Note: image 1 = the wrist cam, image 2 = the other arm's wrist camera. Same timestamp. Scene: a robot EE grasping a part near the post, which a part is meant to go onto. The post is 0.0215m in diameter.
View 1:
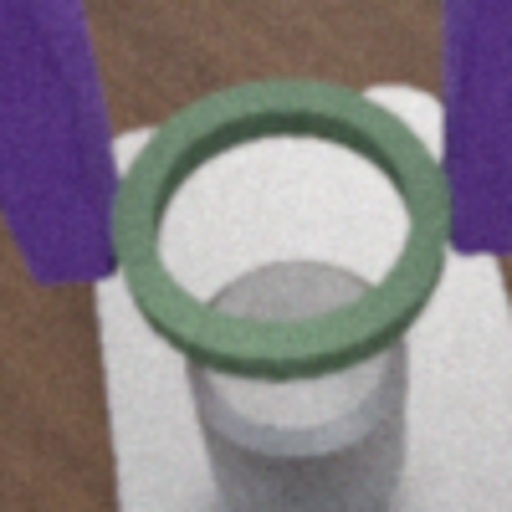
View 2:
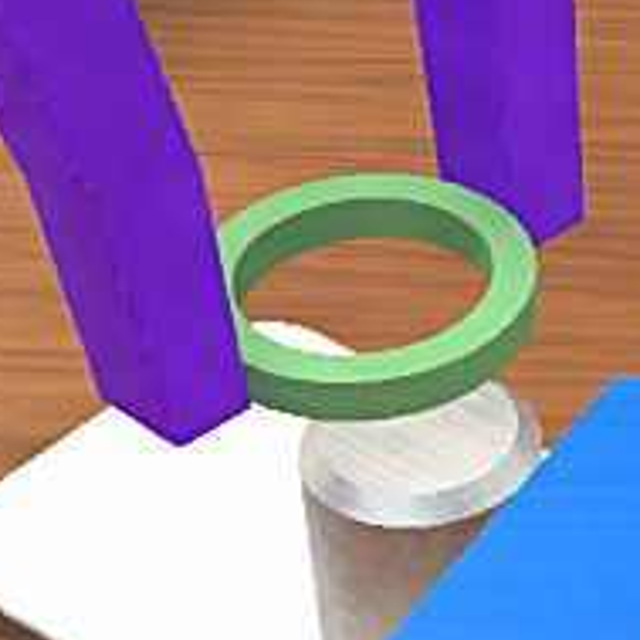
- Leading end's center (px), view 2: (367, 314)
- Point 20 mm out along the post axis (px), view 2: (401, 247)
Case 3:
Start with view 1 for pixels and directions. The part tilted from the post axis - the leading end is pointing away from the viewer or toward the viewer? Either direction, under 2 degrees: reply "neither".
neither
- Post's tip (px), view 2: (418, 428)
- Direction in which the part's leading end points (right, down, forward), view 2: [-0.04, 0.80, 0.60]
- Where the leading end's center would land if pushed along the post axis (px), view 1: (290, 295)
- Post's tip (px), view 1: (295, 343)
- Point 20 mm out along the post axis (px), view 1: (281, 225)
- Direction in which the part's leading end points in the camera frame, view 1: [0.08, 0.62, 0.78]
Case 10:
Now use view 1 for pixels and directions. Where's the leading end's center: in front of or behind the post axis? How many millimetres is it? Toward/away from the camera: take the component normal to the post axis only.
Behind, 5 mm
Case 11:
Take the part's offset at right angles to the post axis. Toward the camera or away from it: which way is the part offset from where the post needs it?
Away
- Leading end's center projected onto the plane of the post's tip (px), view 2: (377, 402)
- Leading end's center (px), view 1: (283, 237)
